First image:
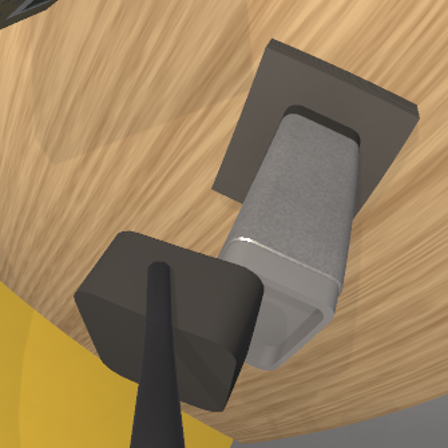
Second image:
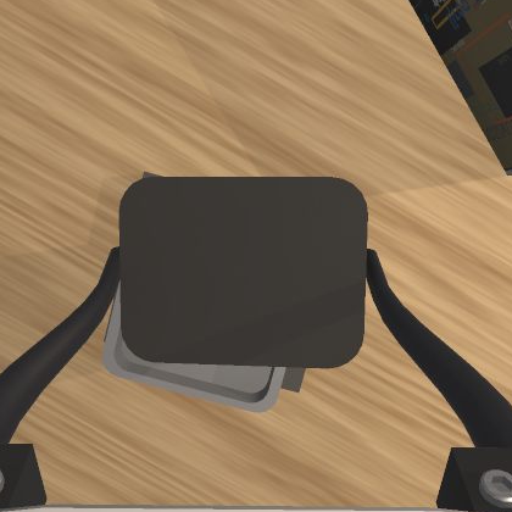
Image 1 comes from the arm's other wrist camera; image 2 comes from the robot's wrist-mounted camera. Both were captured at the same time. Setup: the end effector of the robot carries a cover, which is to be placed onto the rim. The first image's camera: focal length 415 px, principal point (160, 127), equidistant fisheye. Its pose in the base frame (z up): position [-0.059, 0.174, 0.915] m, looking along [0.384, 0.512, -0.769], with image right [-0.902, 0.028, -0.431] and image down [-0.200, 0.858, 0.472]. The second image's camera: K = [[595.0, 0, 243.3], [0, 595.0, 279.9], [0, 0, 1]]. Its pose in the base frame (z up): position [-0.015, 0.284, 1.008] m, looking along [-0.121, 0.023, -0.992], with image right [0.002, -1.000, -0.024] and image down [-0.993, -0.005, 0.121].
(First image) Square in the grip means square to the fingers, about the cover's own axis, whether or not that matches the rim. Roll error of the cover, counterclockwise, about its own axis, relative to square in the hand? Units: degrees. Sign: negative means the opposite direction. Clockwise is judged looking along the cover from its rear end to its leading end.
0
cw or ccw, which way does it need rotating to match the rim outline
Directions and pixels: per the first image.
cw
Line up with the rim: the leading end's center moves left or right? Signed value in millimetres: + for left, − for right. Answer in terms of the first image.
-22.7
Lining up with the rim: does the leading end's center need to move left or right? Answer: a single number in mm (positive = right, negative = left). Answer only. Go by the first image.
+22.7
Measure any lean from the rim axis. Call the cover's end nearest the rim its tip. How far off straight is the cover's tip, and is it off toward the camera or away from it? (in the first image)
5°, toward the camera
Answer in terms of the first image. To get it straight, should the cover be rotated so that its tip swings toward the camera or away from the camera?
Away from the camera
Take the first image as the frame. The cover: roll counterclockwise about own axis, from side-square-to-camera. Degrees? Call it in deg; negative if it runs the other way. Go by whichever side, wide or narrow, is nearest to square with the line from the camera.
+13
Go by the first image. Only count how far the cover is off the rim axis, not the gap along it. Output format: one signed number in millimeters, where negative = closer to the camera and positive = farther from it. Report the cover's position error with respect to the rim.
-10.9
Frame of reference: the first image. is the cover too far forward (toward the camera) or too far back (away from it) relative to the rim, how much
too far forward, 10.9 mm
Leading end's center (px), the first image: (187, 304)
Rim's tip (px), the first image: (251, 325)
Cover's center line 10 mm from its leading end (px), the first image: (173, 329)
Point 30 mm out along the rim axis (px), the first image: (221, 399)
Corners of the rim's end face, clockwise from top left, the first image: (224, 258), (341, 311), (270, 373), (181, 332)
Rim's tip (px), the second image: (201, 331)
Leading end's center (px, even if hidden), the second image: (249, 264)
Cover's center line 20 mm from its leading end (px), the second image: (241, 271)
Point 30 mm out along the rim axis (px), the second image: (190, 355)
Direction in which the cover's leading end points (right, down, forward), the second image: [0.10, -0.12, 0.99]
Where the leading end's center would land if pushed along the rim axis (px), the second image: (249, 261)
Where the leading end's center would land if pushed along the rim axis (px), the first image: (197, 284)
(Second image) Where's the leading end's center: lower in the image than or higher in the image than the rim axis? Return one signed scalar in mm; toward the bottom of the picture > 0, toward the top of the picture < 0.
-20.8
